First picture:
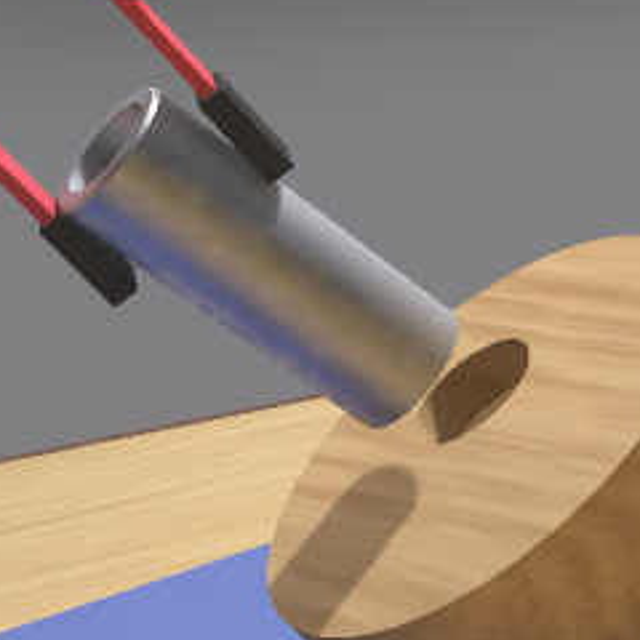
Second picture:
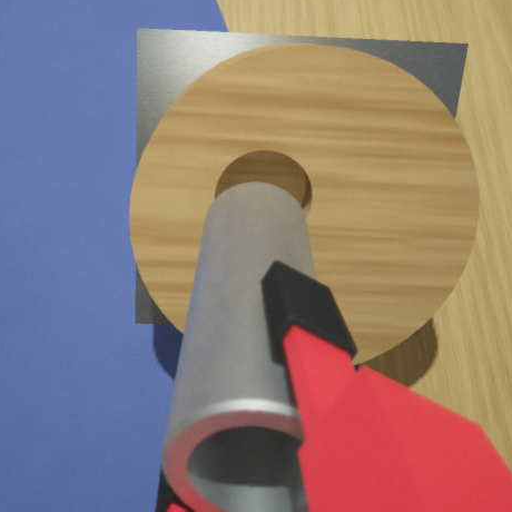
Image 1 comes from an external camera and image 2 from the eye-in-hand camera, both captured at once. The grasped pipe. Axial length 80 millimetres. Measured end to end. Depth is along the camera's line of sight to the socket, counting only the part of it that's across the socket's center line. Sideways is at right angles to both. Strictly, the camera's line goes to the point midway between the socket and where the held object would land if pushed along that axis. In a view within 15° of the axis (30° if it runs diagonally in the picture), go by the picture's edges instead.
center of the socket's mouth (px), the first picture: (471, 391)
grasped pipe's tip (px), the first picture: (410, 369)
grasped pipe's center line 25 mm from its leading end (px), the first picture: (320, 304)
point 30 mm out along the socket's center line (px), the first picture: (384, 297)
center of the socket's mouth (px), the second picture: (263, 197)
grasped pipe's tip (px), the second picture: (255, 228)
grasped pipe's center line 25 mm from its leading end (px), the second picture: (254, 276)
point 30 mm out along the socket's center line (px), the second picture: (273, 231)
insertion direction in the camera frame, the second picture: [0.00, -0.27, 0.96]
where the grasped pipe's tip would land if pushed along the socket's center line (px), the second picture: (252, 213)
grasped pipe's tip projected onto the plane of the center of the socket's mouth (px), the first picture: (447, 409)

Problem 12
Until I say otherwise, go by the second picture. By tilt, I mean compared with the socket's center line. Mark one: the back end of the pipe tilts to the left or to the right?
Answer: left

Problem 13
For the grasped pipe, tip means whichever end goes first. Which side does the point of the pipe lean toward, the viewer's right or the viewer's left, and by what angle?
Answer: The viewer's right, 7°

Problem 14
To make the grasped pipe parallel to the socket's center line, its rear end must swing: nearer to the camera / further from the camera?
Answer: nearer

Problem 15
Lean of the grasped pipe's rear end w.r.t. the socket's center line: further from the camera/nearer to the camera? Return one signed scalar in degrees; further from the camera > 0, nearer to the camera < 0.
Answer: 8

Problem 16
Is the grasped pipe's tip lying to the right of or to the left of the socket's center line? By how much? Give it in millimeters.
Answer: 4.9 mm left

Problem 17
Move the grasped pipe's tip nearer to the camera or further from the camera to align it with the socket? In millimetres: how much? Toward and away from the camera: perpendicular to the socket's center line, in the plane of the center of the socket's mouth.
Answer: 4.5 mm nearer

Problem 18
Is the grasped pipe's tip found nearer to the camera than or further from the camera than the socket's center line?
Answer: further
